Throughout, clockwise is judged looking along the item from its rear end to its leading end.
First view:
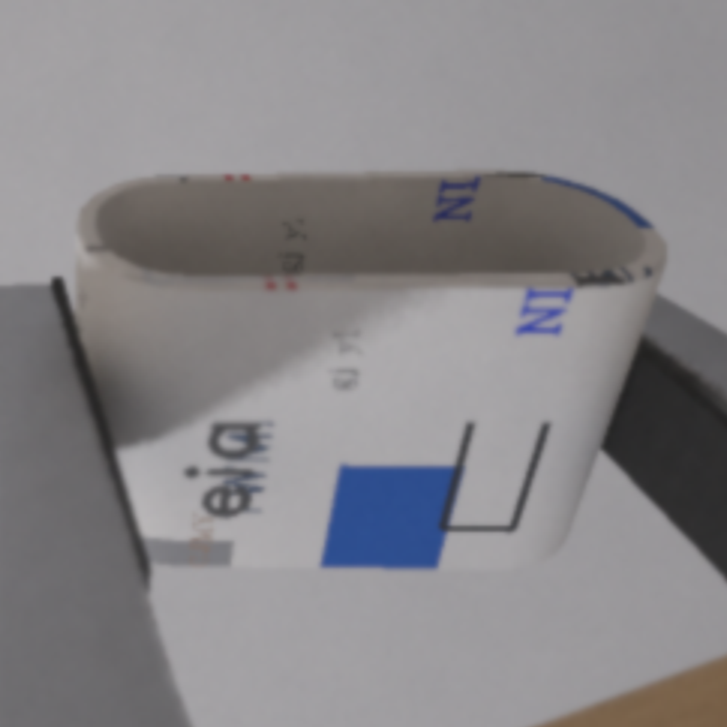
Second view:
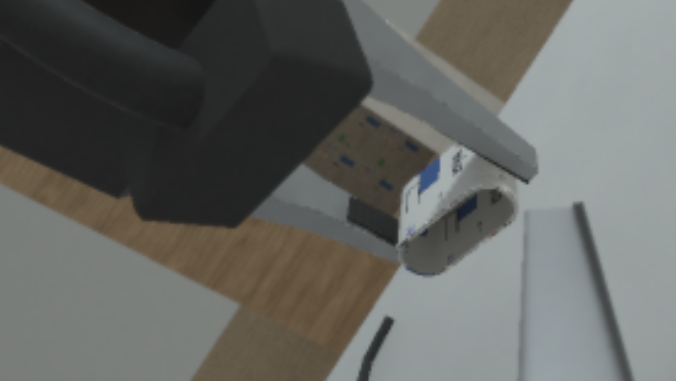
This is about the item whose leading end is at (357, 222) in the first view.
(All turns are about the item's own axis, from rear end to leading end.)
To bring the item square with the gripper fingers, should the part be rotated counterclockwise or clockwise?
Clockwise
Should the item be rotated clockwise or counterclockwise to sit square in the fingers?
Clockwise
